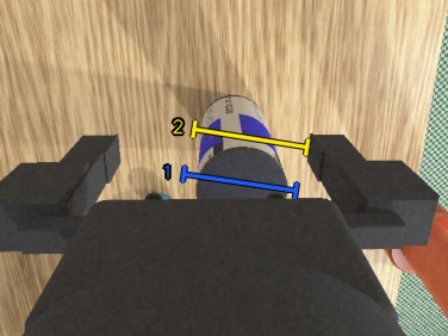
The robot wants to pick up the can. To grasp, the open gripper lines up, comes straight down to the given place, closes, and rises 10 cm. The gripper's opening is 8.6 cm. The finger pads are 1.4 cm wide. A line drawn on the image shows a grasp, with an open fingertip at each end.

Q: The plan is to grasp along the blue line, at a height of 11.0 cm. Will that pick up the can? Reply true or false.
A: true
